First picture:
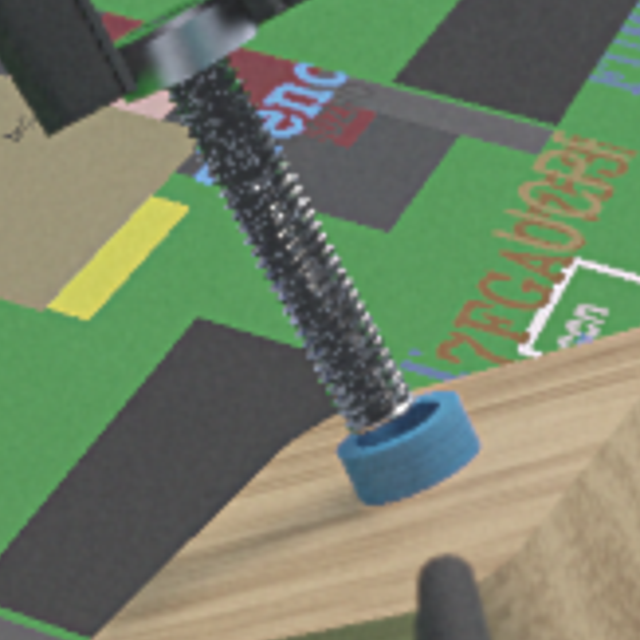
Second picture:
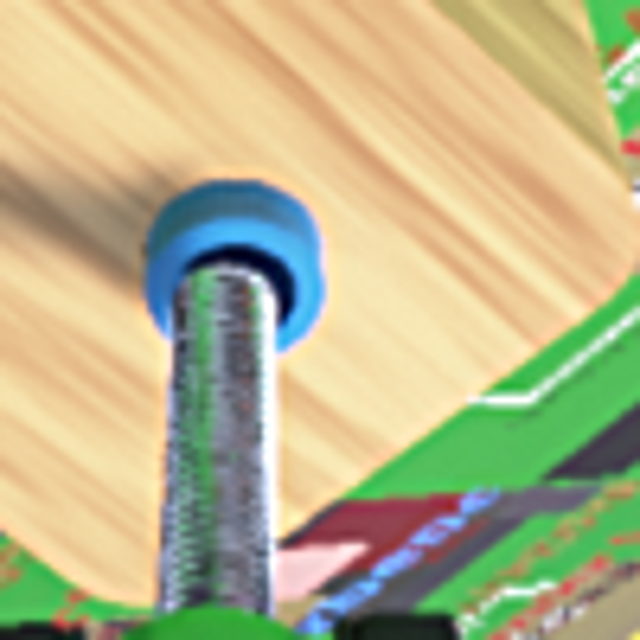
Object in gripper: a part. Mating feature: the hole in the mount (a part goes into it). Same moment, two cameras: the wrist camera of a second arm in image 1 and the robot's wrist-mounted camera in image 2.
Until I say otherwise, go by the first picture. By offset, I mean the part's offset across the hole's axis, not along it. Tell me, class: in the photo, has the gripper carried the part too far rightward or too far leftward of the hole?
It has carried it too far leftward.
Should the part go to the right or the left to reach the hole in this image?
The right
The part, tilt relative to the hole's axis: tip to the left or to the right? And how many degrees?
right, 2°
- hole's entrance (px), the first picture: [396, 423]
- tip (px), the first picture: [382, 415]
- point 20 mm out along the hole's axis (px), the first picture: [311, 251]
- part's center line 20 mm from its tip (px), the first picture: [290, 246]
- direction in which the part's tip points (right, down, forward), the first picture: [0.48, 0.86, 0.17]
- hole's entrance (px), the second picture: [235, 294]
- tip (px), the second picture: [223, 304]
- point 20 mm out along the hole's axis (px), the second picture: [242, 467]
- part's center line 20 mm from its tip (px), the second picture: [218, 478]
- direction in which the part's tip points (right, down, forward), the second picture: [0.01, -0.51, 0.86]
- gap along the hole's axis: 1.5 mm
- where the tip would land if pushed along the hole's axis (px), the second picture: [223, 292]
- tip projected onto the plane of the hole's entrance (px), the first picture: [388, 428]
